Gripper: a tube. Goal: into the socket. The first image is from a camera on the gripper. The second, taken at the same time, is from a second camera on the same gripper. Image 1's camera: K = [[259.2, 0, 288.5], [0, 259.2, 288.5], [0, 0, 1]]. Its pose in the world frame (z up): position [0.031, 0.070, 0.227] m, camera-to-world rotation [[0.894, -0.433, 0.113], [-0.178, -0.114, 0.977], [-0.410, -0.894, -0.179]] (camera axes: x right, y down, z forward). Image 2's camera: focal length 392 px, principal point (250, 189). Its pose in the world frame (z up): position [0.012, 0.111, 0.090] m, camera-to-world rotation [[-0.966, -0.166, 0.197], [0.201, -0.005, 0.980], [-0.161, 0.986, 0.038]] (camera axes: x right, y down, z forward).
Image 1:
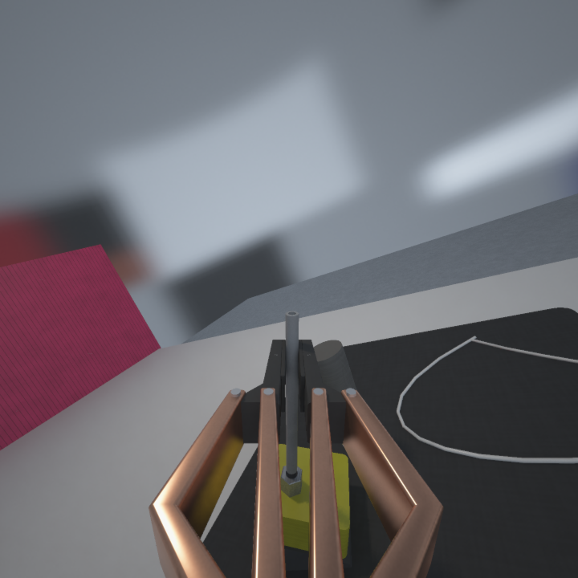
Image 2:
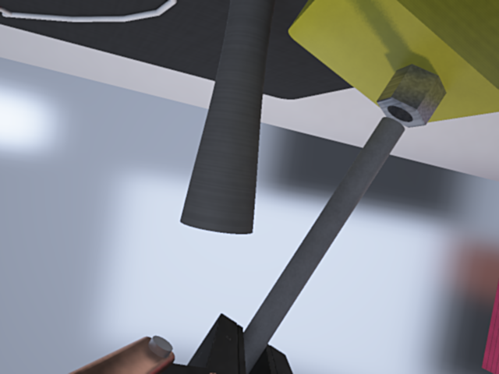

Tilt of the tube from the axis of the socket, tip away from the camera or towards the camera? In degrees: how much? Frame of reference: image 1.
0°
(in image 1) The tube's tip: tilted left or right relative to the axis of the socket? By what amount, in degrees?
0°
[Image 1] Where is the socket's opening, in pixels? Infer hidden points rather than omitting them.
(291, 473)
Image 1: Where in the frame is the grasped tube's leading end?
(291, 468)
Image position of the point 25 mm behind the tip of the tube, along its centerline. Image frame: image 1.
(291, 443)
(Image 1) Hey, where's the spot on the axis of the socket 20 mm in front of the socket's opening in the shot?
(291, 452)
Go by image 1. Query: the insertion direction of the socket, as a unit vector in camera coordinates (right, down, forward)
[0.00, 0.96, 0.28]
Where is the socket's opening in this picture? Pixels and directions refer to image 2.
(399, 113)
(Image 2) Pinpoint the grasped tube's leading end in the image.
(393, 124)
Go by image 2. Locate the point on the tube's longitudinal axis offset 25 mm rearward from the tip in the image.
(353, 186)
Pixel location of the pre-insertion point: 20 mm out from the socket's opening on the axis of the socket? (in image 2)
(368, 163)
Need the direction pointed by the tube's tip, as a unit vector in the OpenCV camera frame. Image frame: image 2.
[0.55, -0.83, 0.05]
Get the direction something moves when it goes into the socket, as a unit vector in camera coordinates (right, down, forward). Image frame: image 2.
[0.55, -0.83, 0.05]
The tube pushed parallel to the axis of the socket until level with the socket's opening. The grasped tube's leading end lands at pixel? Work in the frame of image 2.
(400, 113)
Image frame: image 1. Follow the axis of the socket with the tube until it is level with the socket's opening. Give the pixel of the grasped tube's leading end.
(291, 473)
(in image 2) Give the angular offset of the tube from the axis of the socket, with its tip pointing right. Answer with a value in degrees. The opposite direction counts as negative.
0
